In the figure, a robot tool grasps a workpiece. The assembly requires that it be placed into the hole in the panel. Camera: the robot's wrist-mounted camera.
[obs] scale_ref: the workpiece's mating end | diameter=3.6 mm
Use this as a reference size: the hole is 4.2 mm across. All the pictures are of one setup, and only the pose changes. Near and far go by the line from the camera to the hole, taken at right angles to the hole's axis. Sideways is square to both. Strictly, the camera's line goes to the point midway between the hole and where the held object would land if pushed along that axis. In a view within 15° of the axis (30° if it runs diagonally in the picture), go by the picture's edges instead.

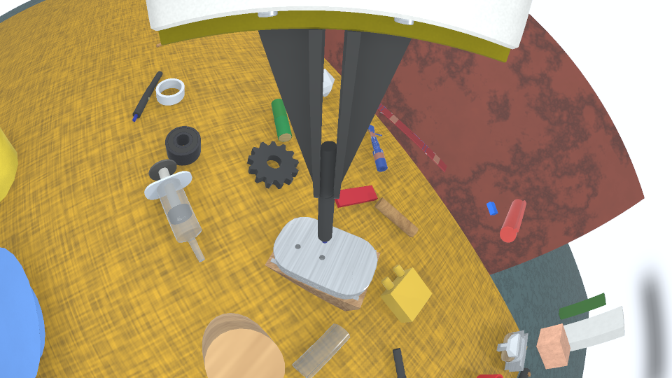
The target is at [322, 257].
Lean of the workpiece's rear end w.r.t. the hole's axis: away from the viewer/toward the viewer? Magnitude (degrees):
away, 2°

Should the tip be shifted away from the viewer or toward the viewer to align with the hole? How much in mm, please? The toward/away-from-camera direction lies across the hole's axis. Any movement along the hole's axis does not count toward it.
toward, 1.2 mm

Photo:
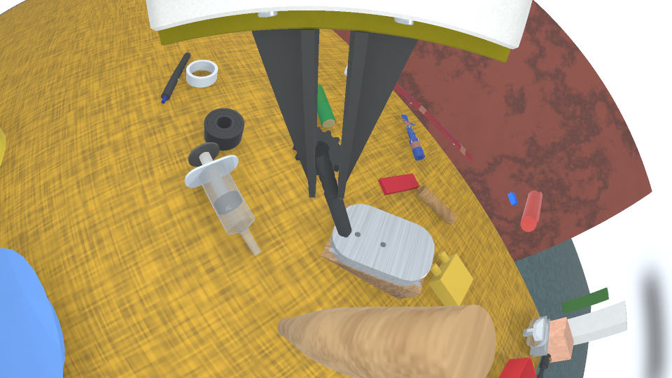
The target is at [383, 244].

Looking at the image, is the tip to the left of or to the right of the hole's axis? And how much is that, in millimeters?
left, 25.3 mm

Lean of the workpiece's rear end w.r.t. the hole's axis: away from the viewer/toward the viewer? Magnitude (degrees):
toward, 9°
